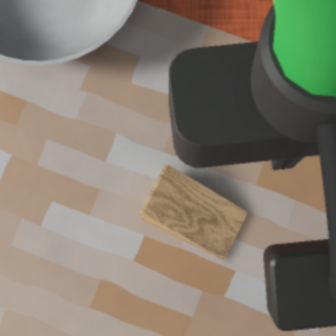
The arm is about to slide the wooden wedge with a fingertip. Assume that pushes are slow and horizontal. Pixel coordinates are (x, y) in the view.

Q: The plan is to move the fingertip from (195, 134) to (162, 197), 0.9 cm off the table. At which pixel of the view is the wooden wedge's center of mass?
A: (183, 208)

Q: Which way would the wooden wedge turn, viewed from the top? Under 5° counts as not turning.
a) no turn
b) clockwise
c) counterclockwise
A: c
